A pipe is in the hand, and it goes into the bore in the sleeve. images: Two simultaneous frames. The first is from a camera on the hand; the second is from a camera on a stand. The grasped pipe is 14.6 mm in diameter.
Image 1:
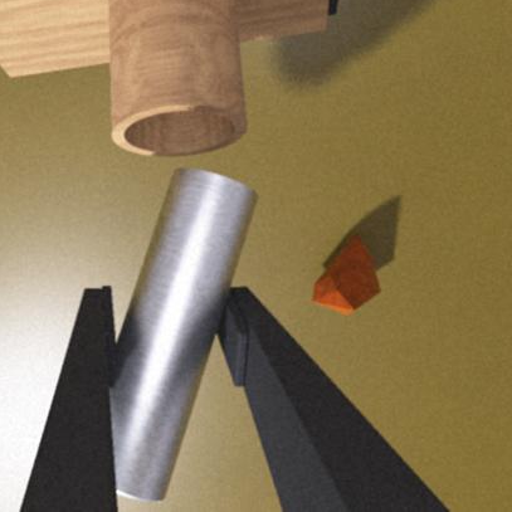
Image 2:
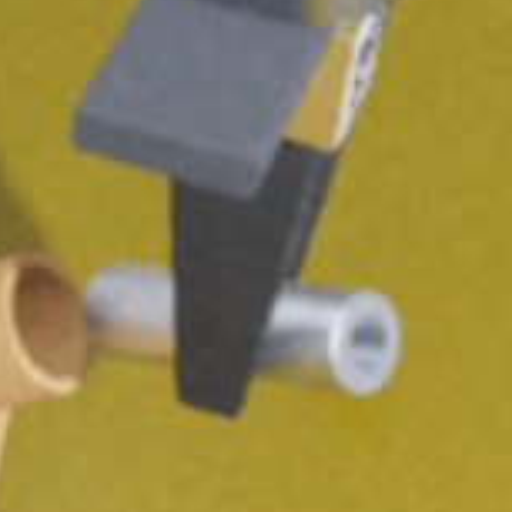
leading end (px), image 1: (215, 183)
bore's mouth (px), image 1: (178, 133)
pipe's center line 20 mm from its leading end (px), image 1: (178, 298)
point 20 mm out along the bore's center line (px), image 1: (186, 253)
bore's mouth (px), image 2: (48, 321)
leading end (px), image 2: (117, 310)
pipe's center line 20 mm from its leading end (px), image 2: (212, 323)
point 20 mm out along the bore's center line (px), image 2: (154, 288)
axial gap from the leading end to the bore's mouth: 7 mm
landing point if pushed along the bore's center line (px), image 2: (80, 322)
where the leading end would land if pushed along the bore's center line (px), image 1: (212, 144)

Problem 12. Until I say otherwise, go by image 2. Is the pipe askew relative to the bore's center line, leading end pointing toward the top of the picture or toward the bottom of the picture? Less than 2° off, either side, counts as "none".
up

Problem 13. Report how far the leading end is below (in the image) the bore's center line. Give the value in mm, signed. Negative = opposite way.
+1

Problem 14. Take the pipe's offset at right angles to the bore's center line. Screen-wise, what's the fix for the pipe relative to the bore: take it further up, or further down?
Take it further up on the screen.

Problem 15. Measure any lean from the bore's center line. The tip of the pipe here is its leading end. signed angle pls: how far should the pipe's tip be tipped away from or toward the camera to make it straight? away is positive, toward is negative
-13.9°

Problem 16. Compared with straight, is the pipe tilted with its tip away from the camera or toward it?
It's tilted with its tip away from the camera.

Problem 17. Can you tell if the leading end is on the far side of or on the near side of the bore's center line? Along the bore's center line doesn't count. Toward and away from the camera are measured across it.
far side

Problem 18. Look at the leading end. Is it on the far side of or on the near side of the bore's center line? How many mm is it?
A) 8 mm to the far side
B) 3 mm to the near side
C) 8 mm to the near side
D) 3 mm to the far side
A

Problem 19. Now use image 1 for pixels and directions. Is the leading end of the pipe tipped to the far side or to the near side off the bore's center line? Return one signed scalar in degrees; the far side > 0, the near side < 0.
-5.1

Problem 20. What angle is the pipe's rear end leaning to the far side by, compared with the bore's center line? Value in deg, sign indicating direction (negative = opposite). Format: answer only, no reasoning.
+5.1

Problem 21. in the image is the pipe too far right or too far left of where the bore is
too far right
